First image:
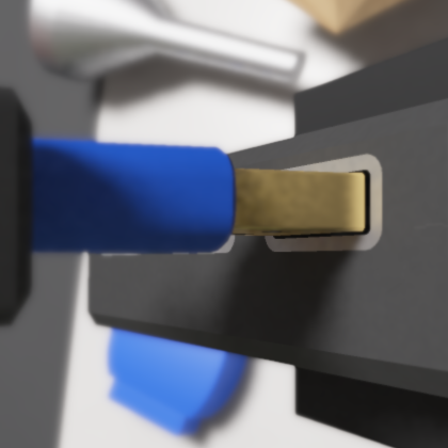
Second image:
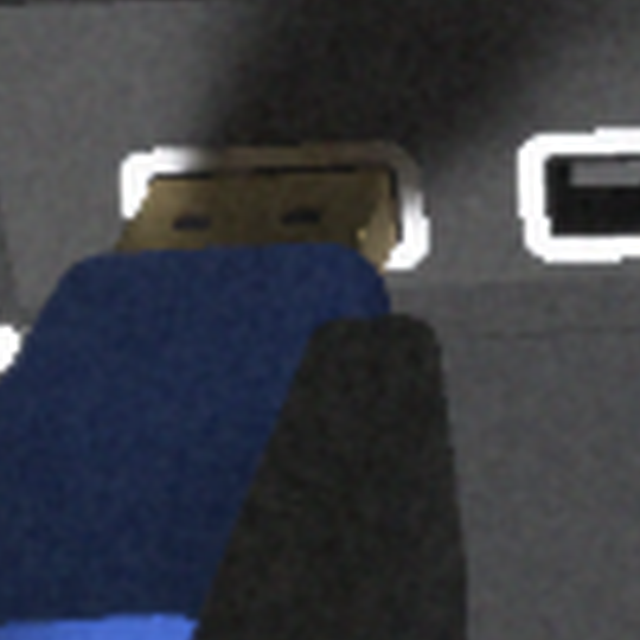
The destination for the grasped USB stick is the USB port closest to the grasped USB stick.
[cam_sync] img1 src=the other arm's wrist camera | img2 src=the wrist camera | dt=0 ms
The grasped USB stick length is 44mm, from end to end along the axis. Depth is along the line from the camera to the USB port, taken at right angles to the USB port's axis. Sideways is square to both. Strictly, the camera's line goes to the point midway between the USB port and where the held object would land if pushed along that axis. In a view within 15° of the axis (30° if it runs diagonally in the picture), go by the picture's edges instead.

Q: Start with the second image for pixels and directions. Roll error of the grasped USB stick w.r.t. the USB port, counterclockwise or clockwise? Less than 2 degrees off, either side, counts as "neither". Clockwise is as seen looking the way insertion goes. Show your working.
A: Across its tip, its midline runs from (155, 217) to (393, 206)
Matched to the USB port, that would run from (155, 217) to (393, 206)
So it's rolled about 0°
Answer: neither
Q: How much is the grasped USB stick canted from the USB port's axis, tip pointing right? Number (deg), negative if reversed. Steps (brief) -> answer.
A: Tip at (275, 212)
30 mm back along its center line: (141, 507)
If it were straight, that would be at (141, 507)
The difference has a component of 0.0 px right
At about 24.66 px/mm, that's 0.0 / 24.66 = 0.0 mm
Its tail end leans asin(0.0 / 30) = 0° that way
Answer: 0
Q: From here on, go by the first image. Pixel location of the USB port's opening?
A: (317, 207)
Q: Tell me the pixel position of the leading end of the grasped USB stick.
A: (316, 207)
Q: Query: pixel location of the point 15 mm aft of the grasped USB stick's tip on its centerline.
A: (152, 203)
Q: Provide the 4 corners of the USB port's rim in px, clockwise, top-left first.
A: (272, 184), (371, 168), (371, 234), (272, 239)
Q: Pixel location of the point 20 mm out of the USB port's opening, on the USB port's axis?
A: (95, 201)
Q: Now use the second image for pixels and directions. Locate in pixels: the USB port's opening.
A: (275, 210)
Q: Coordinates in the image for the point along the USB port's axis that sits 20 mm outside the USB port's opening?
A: (193, 393)
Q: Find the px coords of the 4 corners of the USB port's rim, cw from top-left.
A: (143, 172), (394, 161), (405, 248), (157, 260)
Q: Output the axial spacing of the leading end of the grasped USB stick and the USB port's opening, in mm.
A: 0.1
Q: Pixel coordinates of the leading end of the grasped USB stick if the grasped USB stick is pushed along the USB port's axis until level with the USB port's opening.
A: (275, 210)
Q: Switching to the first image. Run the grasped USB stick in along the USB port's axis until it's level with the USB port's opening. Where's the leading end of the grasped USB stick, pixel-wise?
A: (317, 207)
